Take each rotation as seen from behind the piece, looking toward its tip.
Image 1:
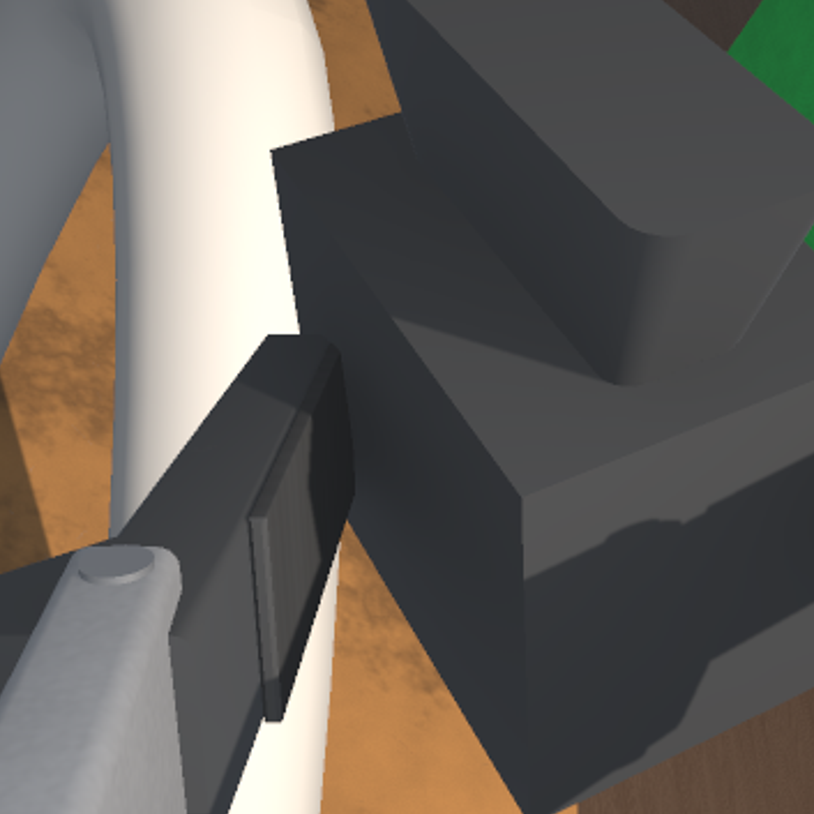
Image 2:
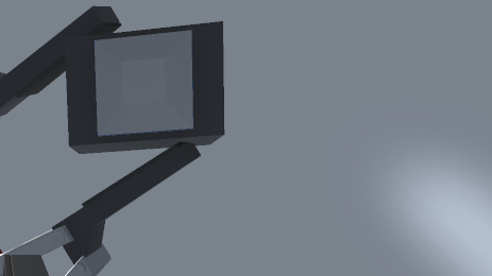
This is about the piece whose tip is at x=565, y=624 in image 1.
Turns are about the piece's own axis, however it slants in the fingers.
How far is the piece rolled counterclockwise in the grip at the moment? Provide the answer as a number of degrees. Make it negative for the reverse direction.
28.8
